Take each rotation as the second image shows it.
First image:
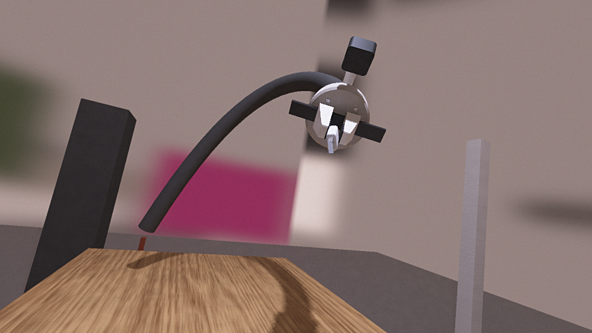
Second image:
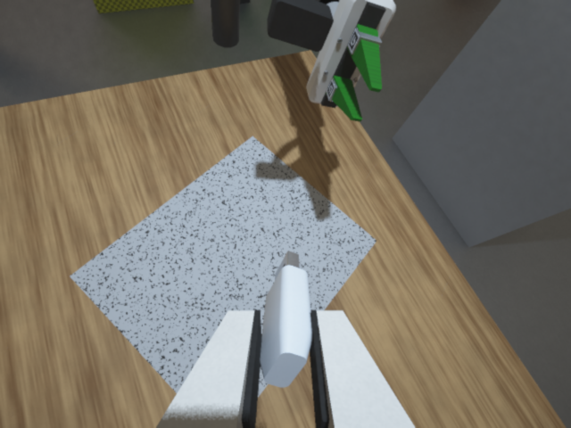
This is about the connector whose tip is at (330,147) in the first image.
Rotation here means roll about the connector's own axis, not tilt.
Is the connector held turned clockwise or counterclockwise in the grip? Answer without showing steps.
Clockwise
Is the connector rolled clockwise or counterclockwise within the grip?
Clockwise
